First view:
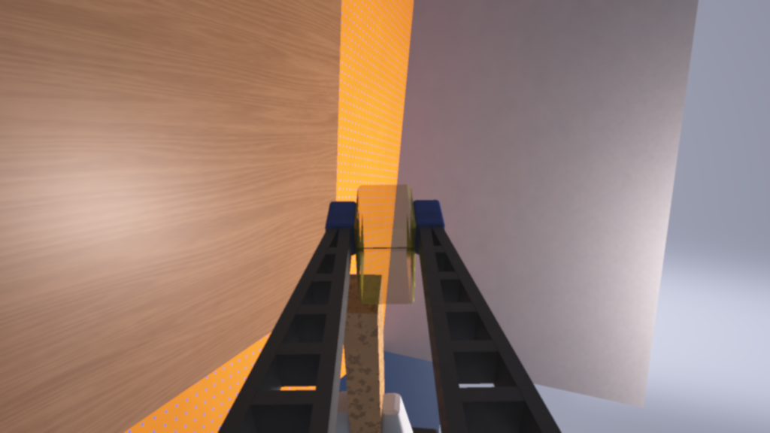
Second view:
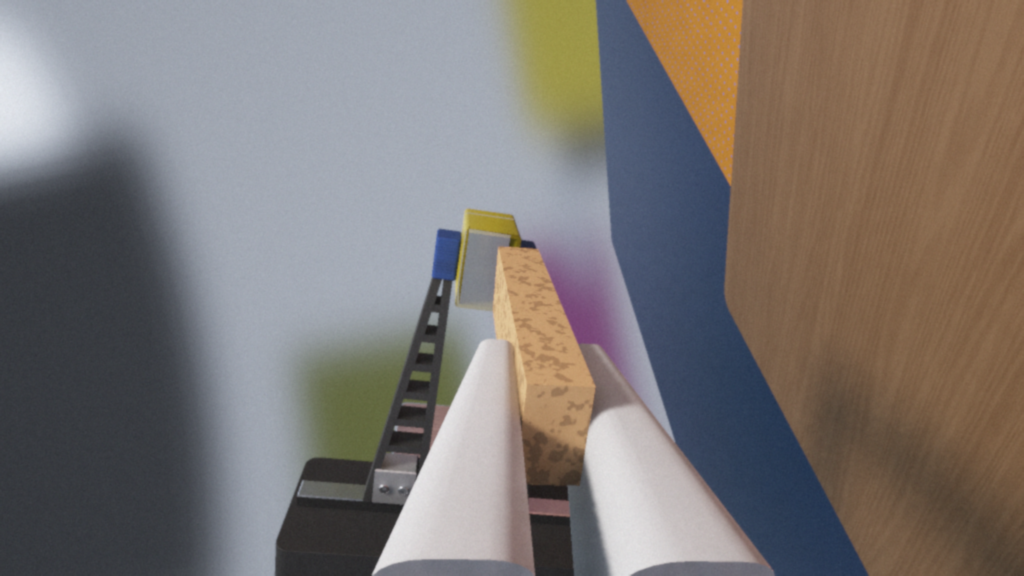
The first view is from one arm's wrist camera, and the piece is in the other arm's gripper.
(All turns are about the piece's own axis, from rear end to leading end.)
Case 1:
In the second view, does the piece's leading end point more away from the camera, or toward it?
away
